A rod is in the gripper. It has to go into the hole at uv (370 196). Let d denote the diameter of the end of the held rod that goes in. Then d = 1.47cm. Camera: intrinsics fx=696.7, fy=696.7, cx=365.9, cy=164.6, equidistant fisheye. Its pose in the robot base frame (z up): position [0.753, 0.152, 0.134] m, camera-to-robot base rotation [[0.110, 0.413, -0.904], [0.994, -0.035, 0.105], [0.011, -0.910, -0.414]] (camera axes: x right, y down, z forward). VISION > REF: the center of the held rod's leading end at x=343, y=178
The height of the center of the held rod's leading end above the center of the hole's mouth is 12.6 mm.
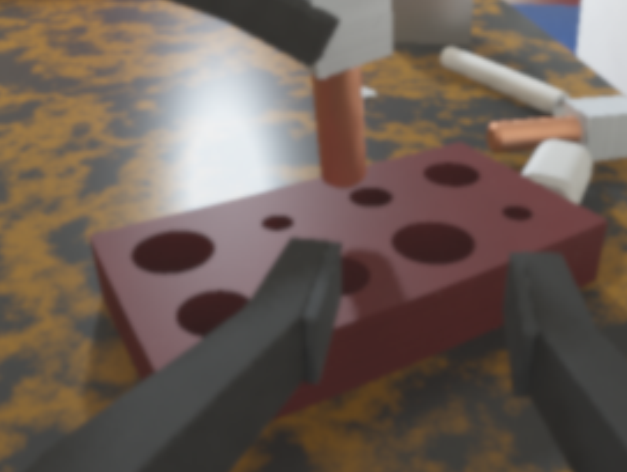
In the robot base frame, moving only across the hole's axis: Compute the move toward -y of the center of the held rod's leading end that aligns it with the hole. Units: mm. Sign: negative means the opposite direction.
-10

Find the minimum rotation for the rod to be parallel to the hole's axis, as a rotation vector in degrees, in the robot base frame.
[-4, -12, 0]

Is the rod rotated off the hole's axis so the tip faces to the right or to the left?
right

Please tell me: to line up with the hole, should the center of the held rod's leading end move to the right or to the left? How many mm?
right, 9 mm

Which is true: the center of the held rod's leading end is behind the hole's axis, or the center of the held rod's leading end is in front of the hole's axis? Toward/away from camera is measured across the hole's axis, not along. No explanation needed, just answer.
in front

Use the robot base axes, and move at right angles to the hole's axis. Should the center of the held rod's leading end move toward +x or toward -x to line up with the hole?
-x

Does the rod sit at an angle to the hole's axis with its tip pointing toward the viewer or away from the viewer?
away

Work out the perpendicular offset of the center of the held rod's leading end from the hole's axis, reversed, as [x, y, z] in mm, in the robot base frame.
[-10.5, 10.2, 0.0]

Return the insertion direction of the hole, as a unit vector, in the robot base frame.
[0.00, 0.00, -1.00]

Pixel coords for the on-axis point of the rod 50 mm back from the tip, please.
x=333, y=38

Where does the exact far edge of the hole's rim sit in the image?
x=370, y=187

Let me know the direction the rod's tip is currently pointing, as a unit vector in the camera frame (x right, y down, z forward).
[0.04, 0.80, 0.60]

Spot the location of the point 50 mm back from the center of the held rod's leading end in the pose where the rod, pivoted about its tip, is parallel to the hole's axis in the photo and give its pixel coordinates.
x=343, y=26

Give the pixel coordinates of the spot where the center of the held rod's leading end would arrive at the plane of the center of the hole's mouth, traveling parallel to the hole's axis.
x=343, y=212
